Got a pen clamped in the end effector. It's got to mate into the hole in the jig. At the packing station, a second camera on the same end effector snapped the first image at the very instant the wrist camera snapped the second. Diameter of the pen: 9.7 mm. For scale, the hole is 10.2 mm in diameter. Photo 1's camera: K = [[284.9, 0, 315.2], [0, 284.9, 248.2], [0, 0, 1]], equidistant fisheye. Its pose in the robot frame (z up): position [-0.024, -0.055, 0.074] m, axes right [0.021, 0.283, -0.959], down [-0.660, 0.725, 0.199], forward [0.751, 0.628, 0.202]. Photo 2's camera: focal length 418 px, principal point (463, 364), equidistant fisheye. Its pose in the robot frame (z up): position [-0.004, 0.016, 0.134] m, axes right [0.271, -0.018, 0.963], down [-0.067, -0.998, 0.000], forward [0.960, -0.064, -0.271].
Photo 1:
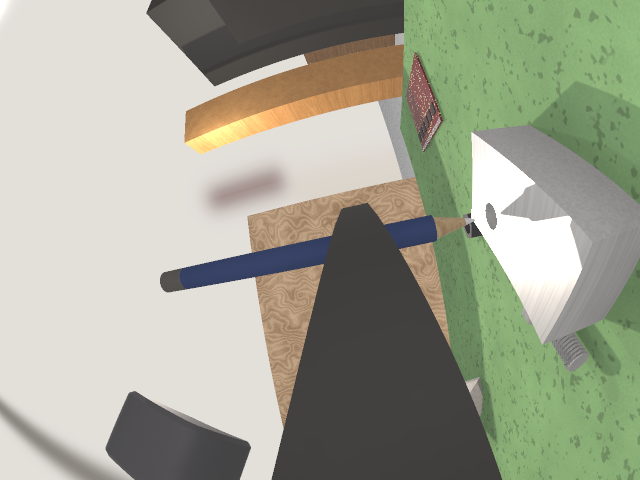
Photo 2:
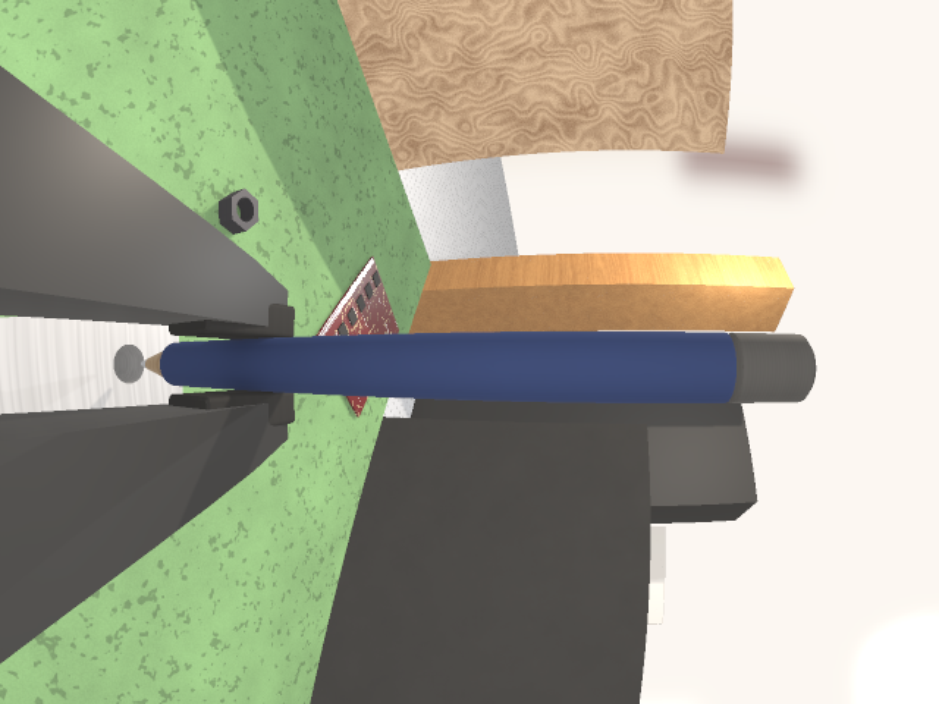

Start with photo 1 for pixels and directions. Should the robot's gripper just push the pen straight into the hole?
Yes. It's lined up and straight, so slide it straight in.
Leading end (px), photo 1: (474, 219)
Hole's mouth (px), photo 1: (490, 216)
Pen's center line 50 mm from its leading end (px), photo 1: (343, 246)
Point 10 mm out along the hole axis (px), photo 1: (467, 221)
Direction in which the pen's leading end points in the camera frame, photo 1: [0.96, -0.20, -0.20]
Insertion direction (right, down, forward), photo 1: [0.96, -0.20, -0.20]
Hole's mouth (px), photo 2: (129, 364)
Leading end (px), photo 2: (142, 363)
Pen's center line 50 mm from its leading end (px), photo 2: (283, 364)
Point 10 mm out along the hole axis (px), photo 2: (147, 363)
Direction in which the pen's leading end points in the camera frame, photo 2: [-0.96, -0.01, 0.27]
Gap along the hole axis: 7 mm
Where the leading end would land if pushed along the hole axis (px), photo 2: (129, 363)
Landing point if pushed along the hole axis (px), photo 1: (490, 216)
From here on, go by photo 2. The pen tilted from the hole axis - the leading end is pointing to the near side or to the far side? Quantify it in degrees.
0°
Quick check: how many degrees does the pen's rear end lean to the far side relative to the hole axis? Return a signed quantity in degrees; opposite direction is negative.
0
